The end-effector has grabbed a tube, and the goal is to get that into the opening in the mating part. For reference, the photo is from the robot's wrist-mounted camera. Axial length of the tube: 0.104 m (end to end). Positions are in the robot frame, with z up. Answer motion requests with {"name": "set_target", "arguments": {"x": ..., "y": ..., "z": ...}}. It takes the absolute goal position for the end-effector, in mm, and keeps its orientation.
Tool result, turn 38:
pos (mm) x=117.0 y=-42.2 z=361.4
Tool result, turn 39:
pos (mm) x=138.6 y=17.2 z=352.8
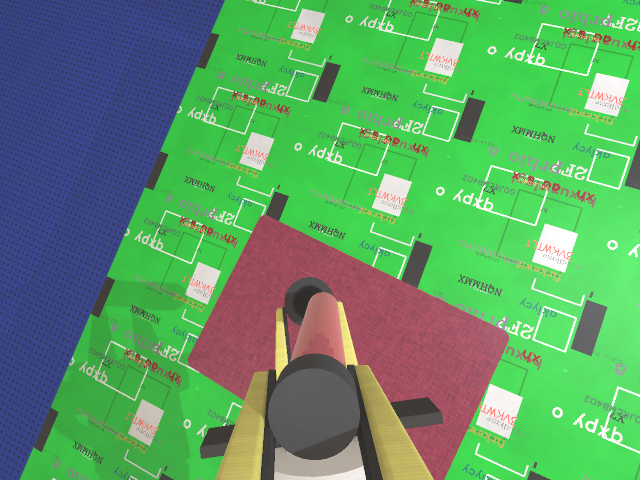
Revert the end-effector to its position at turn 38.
{"name": "set_target", "arguments": {"x": 117.0, "y": -42.2, "z": 361.4}}
